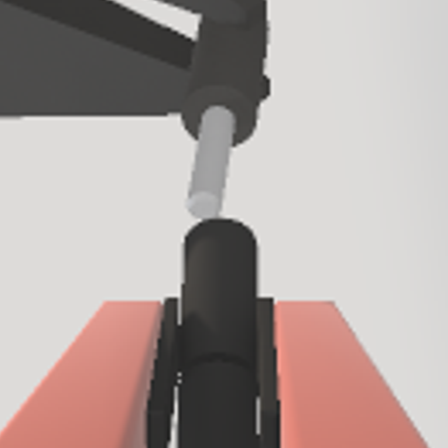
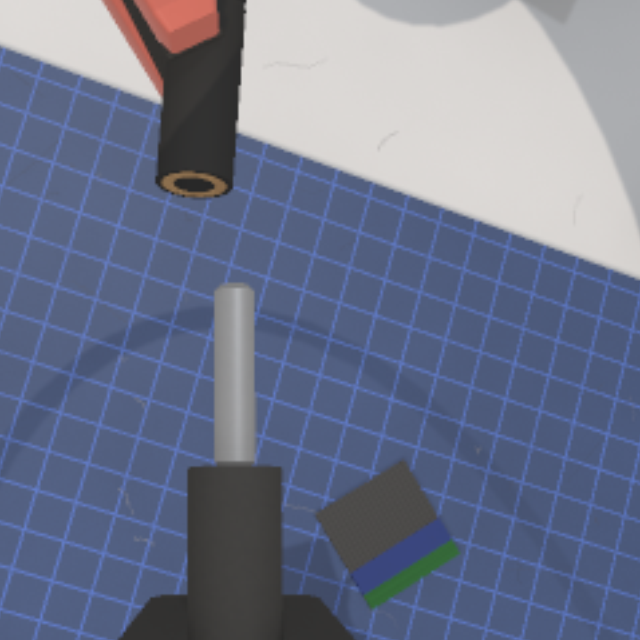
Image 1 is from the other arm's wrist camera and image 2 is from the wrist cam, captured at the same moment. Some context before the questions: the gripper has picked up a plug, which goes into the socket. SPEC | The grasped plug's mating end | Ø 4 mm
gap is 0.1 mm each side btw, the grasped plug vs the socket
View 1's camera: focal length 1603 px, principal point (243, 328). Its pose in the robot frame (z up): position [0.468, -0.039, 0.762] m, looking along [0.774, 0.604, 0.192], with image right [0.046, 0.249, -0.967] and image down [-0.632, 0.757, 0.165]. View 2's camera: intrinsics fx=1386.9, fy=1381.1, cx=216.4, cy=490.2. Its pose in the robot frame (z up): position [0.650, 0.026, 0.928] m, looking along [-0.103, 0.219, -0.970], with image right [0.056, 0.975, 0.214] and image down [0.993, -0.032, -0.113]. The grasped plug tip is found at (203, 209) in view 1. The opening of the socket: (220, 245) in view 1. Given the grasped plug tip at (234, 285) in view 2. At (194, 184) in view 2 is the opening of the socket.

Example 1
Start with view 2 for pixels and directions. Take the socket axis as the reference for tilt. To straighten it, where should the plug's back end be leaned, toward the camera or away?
It should be leaned toward the camera.
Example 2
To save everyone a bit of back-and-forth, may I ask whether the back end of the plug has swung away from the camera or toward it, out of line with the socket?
Away
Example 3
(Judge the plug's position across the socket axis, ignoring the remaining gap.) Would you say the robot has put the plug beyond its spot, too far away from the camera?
No
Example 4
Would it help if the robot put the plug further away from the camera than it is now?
Yes
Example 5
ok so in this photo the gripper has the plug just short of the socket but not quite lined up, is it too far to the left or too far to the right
too far to the right
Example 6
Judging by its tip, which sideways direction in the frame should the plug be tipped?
Right
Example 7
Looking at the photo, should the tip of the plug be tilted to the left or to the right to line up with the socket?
To the right.
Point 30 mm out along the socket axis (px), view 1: (222, 70)
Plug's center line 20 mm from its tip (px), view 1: (220, 107)
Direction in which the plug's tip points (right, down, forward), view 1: [-0.09, 0.67, -0.74]
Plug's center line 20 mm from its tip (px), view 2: (234, 489)
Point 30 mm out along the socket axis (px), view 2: (171, 477)
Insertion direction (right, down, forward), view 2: [0.07, -0.99, 0.14]
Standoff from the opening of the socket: 11 mm
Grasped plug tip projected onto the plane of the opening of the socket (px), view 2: (241, 179)
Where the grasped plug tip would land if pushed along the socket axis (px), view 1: (201, 277)
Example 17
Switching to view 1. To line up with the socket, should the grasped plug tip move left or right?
Right
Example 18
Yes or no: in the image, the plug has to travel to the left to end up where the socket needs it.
No
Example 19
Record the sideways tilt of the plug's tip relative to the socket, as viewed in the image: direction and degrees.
Left, 5°
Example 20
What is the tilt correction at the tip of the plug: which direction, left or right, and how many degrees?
Right, 5°
